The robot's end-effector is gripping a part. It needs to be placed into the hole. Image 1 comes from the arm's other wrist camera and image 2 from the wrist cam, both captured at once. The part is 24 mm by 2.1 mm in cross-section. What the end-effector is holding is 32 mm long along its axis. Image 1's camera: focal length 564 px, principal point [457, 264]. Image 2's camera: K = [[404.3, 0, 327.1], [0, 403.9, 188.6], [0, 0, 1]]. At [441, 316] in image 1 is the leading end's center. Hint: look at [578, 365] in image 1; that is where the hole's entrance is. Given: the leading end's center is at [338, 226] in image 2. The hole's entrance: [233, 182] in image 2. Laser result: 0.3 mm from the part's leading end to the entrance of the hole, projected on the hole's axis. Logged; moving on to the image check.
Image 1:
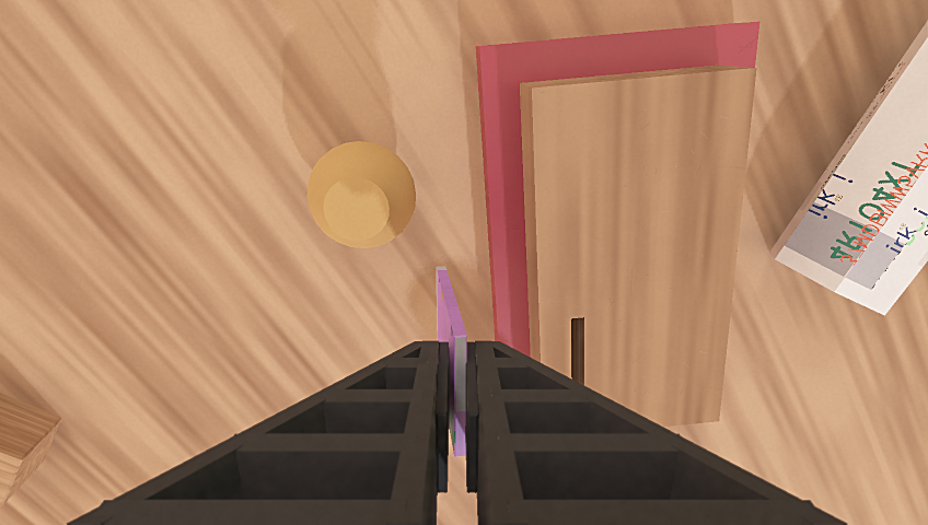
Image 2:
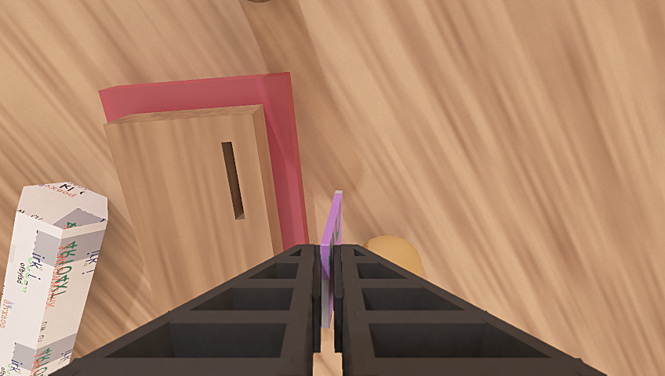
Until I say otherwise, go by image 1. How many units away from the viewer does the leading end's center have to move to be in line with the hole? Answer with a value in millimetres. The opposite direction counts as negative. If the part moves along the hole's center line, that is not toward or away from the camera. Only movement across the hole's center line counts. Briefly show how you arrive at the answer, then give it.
Image 1: leading end at [441, 316], hole at [578, 365]
Image 2: leading end at [338, 226], hole at [233, 182]
Let g be the gap along the axis, d the offset away from image 1's camera, and s the offset to the right in image 1
s ≈ -26.8 mm
In image 1 it looks -21.4 mm out along the axis: 0.57 g + 0.81 d + 0.14 s = -21.4
In image 2 it looks -7.6 mm out along the axis: 0.44 g - 0.53 d + 0.72 s = -7.6
Solving: g = 0.2 mm, d = -21.9 mm
=> 21.9
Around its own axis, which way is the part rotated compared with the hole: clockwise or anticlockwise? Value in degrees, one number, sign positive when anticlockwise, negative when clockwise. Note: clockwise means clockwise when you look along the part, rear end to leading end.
-5
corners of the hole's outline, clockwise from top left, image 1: [570, 318], [584, 317], [584, 409], [571, 410]
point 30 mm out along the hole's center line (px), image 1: [618, 451]
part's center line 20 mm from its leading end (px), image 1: [452, 362]
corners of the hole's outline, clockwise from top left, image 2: [221, 142], [231, 141], [245, 219], [235, 219]
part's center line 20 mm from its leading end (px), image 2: [331, 261]
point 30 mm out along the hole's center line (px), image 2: [199, 228]
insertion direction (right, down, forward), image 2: [0.05, -0.38, 0.93]
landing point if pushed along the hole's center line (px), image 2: [338, 225]
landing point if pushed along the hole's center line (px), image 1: [441, 315]
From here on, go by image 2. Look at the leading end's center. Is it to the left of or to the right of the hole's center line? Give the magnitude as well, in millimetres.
right, 34.6 mm
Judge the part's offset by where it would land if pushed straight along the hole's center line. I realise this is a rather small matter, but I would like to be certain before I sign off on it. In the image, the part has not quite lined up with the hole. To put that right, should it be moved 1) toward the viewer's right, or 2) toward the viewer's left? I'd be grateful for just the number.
2
